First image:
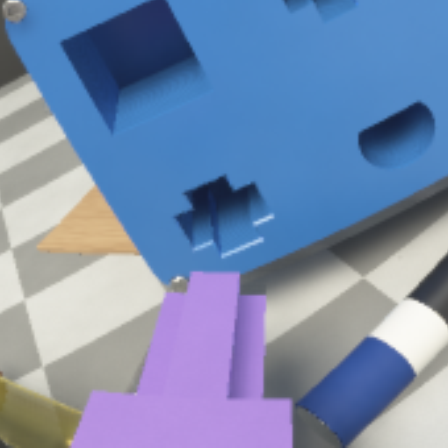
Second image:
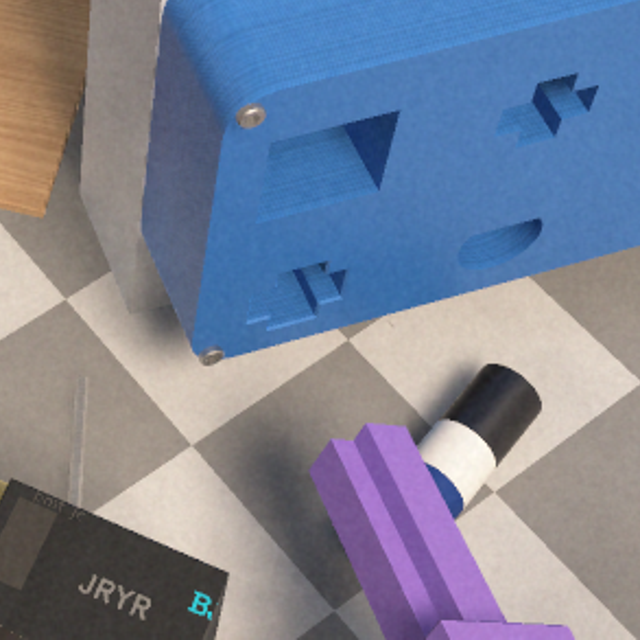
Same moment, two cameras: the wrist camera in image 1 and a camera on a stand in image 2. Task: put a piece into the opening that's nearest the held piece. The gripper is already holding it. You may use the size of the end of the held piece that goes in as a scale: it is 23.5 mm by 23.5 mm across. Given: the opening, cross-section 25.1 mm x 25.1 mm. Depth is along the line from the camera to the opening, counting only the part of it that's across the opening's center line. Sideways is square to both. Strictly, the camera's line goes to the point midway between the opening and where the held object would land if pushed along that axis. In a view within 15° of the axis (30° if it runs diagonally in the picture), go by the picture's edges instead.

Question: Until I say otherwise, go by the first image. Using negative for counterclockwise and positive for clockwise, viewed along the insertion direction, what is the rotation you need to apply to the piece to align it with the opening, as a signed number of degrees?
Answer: -25°

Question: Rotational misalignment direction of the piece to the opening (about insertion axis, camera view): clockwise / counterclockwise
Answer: clockwise

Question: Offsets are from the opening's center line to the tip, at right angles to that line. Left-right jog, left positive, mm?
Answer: -5.0 mm

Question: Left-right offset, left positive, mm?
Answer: 5.0 mm

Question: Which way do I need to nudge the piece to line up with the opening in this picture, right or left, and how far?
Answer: Right, 5.0 mm

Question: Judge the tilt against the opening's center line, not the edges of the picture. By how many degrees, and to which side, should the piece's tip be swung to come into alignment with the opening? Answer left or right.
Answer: 7 degrees, left

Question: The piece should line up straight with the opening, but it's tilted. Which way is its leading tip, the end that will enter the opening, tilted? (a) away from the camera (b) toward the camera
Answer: a

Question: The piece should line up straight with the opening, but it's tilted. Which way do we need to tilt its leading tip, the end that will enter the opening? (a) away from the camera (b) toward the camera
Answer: b
